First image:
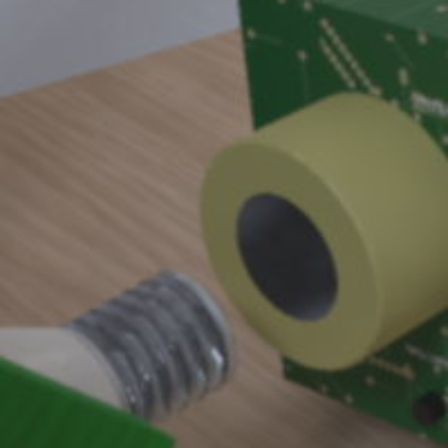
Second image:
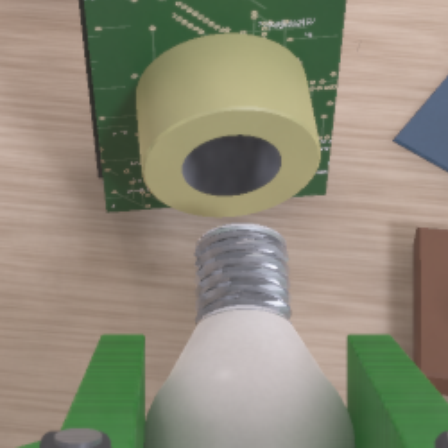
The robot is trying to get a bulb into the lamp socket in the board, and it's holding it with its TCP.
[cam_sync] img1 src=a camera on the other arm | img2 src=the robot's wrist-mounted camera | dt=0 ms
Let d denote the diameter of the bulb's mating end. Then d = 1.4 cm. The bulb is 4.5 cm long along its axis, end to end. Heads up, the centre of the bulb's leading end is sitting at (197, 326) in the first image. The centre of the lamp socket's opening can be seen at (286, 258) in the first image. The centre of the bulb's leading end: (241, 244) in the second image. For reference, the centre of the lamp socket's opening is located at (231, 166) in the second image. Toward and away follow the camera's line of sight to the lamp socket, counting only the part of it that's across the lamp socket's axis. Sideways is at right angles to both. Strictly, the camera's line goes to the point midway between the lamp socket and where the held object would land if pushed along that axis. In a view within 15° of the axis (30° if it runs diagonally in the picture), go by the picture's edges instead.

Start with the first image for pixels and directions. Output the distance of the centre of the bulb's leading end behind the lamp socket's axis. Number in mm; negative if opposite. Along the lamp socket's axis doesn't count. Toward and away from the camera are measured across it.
+1.4
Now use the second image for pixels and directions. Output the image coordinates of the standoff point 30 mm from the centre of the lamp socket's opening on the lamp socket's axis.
(256, 341)
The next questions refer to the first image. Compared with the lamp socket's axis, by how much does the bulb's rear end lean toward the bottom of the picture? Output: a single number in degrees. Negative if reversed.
+0.2
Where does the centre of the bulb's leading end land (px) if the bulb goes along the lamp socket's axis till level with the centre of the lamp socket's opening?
(287, 276)
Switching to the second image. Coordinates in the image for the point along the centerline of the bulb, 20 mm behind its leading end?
(245, 373)
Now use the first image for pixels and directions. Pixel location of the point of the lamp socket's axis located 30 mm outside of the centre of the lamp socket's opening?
(58, 382)
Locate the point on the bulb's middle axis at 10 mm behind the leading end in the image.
(116, 371)
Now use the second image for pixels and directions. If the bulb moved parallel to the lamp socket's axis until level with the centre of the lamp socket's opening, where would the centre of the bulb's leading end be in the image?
(231, 175)
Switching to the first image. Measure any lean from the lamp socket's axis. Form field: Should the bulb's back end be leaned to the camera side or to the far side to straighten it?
The back end should be leaned 6.3° to the camera side.
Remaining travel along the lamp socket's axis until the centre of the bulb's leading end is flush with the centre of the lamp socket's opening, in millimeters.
12.8 mm
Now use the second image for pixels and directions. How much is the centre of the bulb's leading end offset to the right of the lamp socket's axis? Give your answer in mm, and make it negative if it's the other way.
-0.3
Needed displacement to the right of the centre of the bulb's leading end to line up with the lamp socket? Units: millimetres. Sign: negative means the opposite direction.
+0.3
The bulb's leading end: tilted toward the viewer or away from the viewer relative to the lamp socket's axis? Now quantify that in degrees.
Toward, 3.4°
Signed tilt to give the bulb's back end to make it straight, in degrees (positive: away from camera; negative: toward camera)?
-3.4°
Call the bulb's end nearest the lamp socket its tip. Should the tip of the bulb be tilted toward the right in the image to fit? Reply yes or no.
no
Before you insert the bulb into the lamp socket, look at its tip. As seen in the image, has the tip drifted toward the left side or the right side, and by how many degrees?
The right side, 5.3 degrees
